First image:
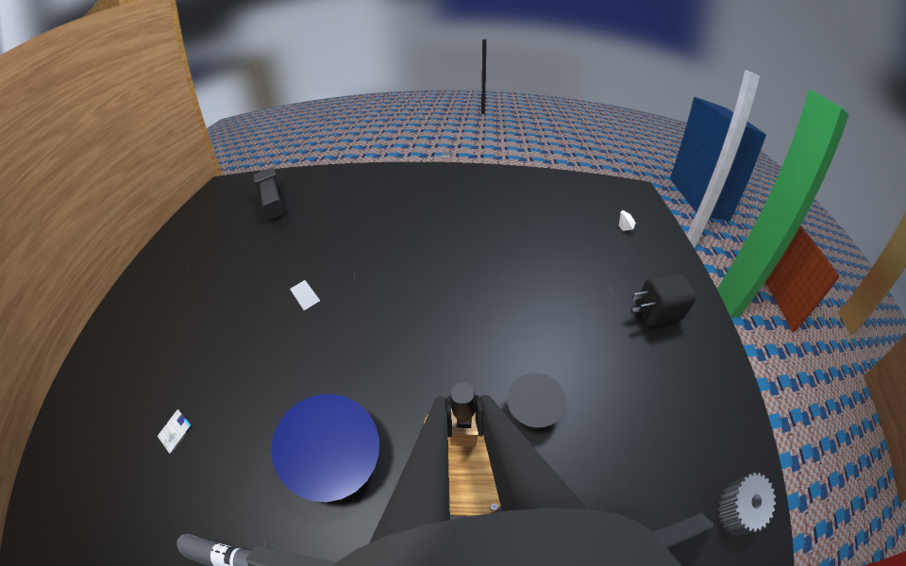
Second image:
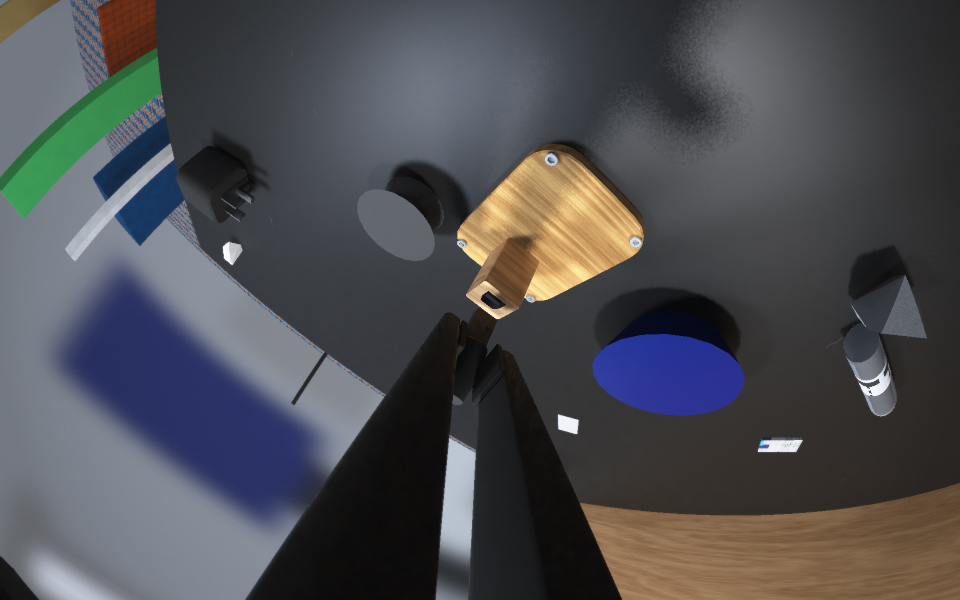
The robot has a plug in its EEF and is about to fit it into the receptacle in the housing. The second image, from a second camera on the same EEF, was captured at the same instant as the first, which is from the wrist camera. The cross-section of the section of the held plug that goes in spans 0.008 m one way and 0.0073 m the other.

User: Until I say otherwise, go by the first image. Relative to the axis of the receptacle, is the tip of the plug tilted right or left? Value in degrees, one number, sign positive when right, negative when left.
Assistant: 2
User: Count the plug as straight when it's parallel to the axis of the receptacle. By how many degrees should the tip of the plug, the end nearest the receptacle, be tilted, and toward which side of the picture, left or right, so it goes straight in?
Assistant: 2° to the left
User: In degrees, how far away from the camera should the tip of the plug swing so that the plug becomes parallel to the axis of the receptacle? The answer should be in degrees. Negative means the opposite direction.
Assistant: -1
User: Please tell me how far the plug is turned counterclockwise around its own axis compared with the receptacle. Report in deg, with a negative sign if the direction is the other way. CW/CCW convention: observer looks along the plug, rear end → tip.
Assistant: 5
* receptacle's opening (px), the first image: [464, 421]
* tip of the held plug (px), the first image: [464, 417]
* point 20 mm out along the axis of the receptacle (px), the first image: [464, 408]
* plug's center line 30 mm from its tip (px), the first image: [462, 394]
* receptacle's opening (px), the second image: [491, 301]
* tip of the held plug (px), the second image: [483, 316]
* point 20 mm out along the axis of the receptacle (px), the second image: [469, 345]
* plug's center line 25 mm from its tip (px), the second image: [455, 377]
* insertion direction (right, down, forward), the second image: [0.40, -0.74, 0.53]
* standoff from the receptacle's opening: 7 mm
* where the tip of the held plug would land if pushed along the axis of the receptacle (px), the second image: [491, 301]
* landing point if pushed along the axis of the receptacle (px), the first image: [464, 421]
